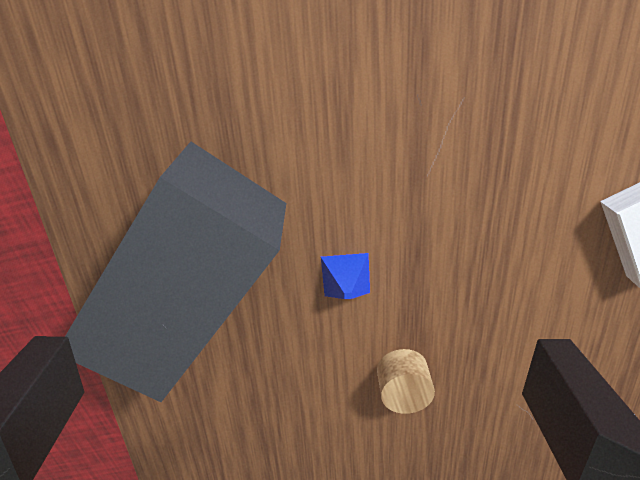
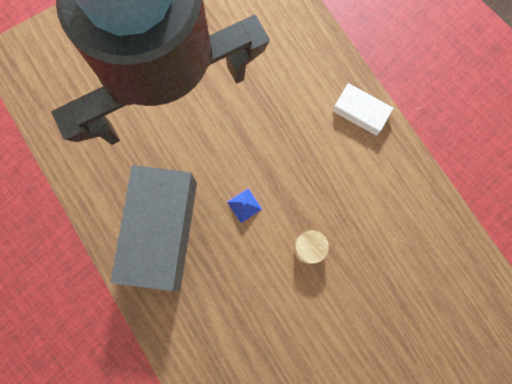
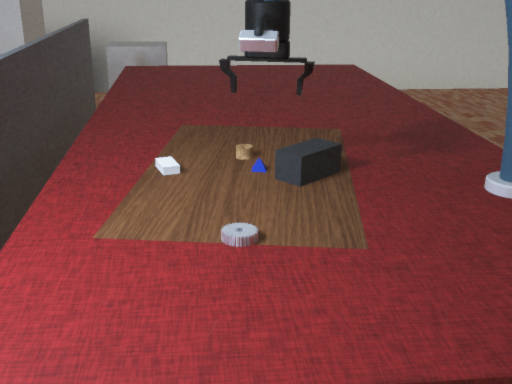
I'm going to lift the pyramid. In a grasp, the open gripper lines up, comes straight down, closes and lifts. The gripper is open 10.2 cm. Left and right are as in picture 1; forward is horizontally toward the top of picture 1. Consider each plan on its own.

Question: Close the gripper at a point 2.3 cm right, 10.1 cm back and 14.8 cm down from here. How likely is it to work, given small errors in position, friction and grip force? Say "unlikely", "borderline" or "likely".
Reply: unlikely

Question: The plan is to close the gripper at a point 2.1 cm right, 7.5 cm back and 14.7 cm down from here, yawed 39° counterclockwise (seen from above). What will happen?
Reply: It slips out of the fingers as they lift.

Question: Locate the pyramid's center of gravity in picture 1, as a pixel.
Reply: [346, 280]

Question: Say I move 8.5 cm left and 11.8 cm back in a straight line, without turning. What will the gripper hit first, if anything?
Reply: Nothing
